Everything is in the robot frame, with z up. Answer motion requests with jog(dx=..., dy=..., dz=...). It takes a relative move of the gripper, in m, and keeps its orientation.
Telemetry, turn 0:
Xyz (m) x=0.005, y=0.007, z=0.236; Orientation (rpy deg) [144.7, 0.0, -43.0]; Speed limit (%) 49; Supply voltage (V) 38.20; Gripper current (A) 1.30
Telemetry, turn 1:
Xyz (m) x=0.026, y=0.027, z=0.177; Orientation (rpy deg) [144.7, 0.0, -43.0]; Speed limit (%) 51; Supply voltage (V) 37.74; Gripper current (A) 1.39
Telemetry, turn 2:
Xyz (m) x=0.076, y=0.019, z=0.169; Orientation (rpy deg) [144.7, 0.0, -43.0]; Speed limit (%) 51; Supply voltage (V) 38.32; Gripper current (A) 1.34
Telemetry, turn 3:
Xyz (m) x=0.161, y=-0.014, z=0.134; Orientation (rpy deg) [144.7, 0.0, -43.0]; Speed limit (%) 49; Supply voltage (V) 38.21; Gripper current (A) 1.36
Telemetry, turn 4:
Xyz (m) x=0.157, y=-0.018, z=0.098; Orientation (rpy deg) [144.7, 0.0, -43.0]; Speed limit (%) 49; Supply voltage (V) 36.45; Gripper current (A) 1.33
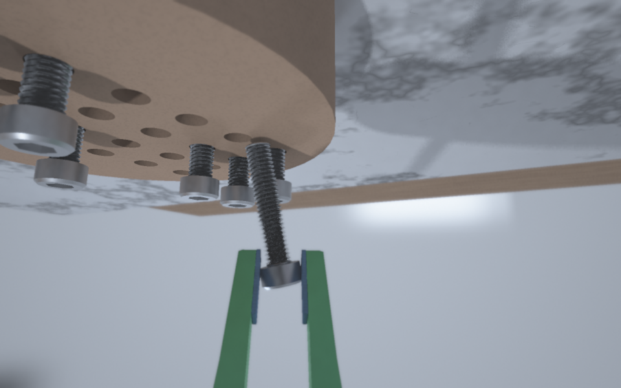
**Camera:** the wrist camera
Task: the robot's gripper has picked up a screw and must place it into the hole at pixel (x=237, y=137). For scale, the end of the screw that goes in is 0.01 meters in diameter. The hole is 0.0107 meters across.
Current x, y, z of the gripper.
x=0.157, y=-0.018, z=0.098
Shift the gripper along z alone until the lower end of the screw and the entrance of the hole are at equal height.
jog(dx=0.000, dy=0.000, dz=-0.003)
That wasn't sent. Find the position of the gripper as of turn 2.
x=0.076, y=0.019, z=0.169
